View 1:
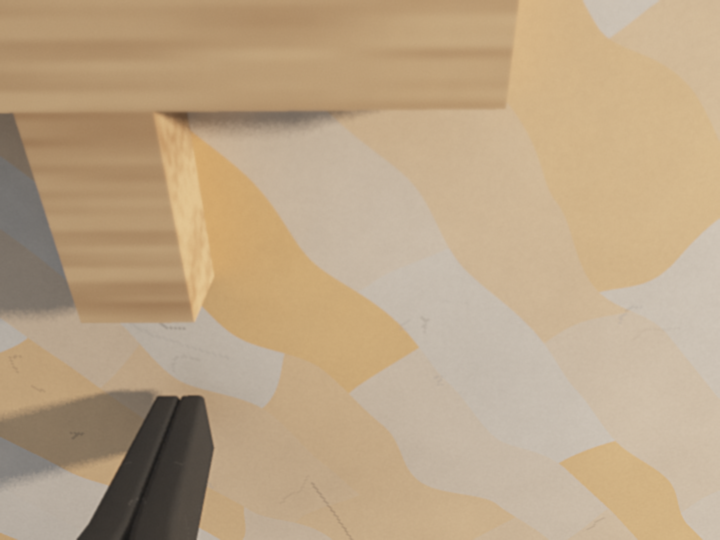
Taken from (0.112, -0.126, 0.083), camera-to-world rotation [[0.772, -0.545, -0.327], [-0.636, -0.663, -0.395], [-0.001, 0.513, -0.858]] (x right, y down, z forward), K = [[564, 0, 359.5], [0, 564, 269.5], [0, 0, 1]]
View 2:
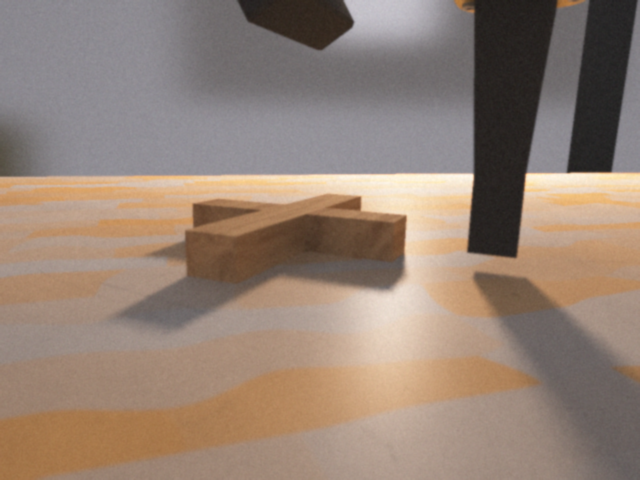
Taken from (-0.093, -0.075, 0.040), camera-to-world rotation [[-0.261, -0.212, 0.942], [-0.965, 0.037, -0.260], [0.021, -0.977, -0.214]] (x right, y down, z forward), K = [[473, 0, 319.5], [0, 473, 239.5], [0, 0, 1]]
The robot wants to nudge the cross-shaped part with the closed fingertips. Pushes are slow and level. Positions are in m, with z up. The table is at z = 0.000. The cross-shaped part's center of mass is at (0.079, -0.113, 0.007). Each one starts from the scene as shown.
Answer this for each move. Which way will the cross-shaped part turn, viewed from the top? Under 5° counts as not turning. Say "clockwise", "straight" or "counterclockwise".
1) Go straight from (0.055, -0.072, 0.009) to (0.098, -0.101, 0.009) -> clockwise
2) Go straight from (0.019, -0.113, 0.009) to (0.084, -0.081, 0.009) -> clockwise
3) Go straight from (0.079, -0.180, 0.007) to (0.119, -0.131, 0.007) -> counterclockwise
